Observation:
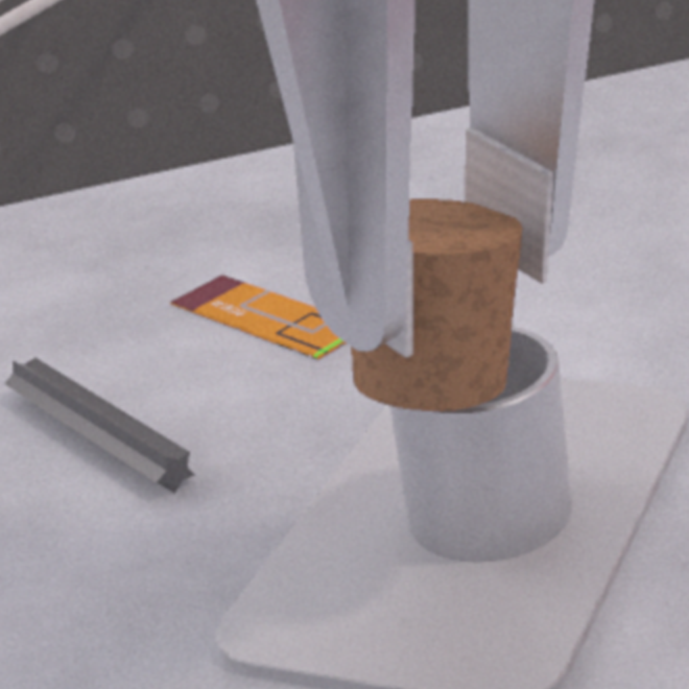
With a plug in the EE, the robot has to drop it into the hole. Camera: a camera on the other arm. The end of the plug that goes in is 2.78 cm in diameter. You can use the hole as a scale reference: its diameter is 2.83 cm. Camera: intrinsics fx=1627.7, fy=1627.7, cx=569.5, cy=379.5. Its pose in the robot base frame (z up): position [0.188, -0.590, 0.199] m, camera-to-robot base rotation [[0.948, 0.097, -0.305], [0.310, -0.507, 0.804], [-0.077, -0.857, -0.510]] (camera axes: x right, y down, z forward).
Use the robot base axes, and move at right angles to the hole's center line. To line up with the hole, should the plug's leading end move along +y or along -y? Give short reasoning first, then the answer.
Move right ≈ 7.7 mm, along [0.90, 0.43, 0.00]
Move farther from the camera ≈ 17.2 mm, along [-0.43, 0.90, 0.00]
y: 7.7 × 0.43 + 17.2 × 0.9 = 18.8 mm
=> +y

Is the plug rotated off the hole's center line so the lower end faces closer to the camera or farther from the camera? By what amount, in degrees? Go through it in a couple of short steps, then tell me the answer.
Lower end at x=429, y=379
20 mm back along its center line: x=432, y=269
If it were straight, that would be at x=415, y=276
The difference has a component of 6.3 px farther from the camera
At about 2.69 px/mm, that's 6.3 / 2.69 = 2.3 mm
Its top leans asin(2.3 / 20) = 7° that way, so its lower end points closer to the camera
=> 7° closer

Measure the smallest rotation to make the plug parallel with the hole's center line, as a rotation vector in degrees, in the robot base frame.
[10, -5, 0]

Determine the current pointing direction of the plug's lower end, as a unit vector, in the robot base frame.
[-0.08, -0.17, -0.98]

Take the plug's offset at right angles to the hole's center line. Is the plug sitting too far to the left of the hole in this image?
Yes

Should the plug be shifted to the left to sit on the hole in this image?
No

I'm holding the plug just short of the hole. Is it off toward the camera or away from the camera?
It's off toward the camera.

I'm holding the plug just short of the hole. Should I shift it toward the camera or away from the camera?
I should shift it away from the camera.

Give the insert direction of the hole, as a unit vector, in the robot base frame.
[0.00, 0.00, -1.00]

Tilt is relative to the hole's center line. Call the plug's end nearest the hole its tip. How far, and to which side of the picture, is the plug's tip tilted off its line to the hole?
8° to the left

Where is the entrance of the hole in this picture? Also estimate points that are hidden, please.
x=471, y=365

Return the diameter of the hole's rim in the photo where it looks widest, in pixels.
154

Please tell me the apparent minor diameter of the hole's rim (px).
76

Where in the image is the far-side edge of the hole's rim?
x=466, y=329

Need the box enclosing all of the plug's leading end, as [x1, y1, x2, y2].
[353, 351, 505, 411]

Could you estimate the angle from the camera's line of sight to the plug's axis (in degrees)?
67

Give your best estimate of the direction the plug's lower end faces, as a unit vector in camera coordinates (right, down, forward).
[-0.05, 0.92, 0.39]

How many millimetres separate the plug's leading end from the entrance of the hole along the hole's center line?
8.2 mm

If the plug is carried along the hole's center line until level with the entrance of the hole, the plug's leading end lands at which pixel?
x=435, y=419
